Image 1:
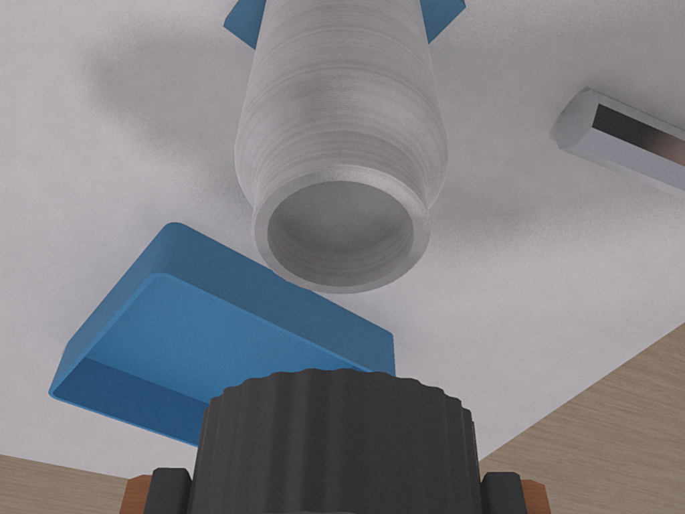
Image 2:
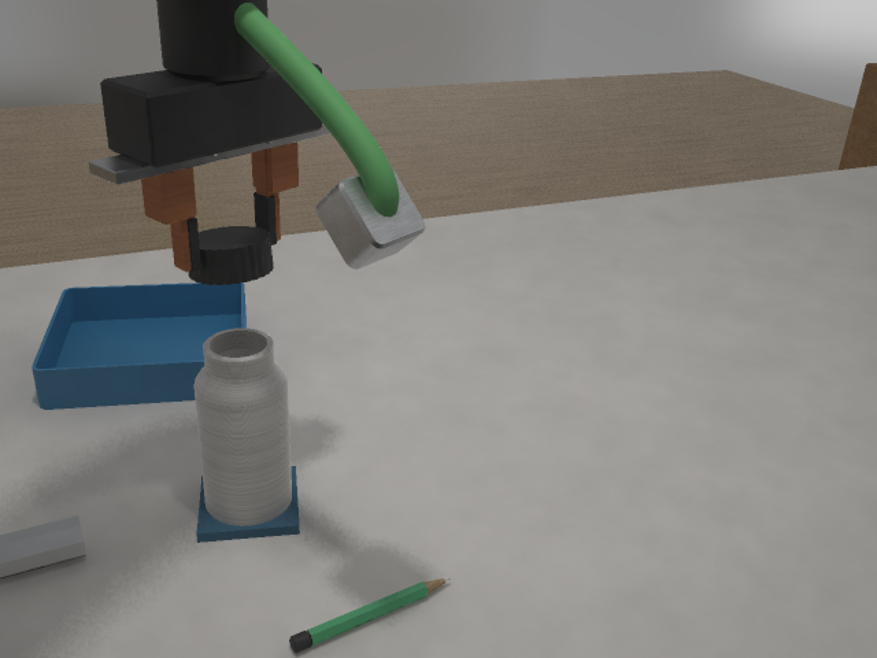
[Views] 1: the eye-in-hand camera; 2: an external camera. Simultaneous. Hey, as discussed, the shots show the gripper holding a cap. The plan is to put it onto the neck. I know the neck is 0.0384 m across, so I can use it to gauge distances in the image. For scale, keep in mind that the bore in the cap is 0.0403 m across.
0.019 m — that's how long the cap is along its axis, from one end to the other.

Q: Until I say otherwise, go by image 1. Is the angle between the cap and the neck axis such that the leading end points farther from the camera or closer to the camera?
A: closer

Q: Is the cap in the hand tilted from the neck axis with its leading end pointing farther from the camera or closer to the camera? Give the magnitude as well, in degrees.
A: closer, 7°

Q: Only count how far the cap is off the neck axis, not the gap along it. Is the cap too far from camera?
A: Yes

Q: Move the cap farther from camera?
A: No
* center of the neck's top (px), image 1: (340, 238)
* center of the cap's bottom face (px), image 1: (338, 428)
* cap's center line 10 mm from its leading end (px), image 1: (336, 490)
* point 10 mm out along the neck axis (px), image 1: (340, 273)
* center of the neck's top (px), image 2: (238, 343)
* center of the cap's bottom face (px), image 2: (231, 271)
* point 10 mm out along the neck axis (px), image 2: (237, 327)
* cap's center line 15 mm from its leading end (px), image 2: (228, 244)
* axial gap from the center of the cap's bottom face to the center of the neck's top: 43 mm
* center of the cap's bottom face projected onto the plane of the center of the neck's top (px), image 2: (236, 342)
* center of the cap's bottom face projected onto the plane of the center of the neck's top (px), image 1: (340, 244)

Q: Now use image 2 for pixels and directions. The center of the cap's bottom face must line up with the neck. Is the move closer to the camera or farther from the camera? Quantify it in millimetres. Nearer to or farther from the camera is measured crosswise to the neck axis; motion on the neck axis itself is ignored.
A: closer, 2 mm

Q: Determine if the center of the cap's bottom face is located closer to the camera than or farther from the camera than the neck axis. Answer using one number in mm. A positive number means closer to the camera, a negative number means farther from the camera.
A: -2

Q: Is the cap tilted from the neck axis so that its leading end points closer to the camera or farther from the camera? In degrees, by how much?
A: closer, 6°
